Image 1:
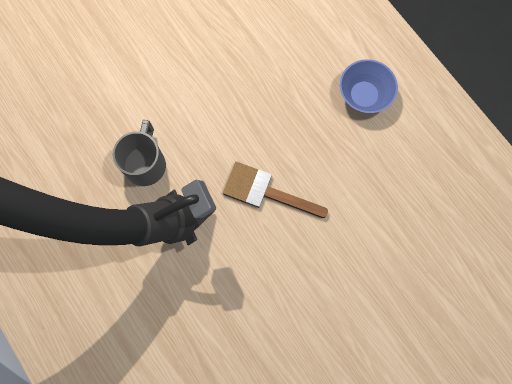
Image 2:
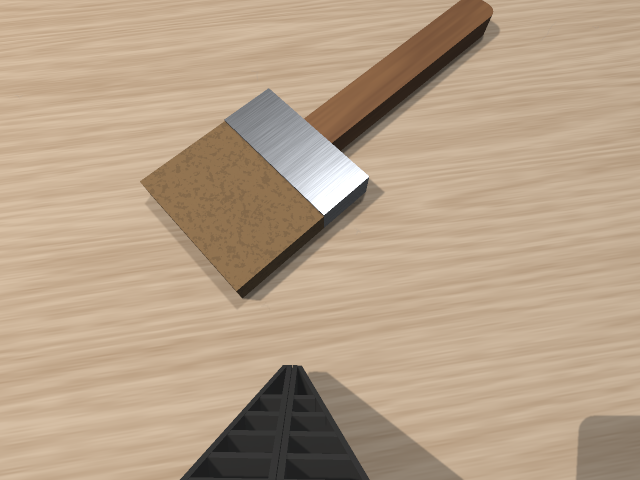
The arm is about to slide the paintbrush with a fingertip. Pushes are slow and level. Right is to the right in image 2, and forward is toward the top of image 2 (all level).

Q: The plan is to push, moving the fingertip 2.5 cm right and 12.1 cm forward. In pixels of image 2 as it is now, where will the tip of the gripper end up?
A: (354, 109)

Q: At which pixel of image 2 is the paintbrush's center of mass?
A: (313, 142)

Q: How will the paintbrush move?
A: It slides, and turns counterclockwise by about 25° (seen from above).

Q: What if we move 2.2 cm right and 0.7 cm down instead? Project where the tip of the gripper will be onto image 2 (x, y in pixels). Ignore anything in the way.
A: (352, 386)

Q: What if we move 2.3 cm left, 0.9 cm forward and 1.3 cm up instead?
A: (220, 355)

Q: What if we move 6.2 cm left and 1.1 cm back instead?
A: (108, 420)
